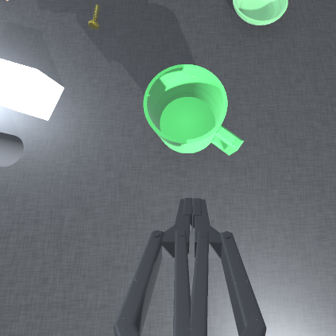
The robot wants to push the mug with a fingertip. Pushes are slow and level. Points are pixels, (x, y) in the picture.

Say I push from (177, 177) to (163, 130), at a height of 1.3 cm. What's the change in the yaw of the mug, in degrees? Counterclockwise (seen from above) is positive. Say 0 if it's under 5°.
-29
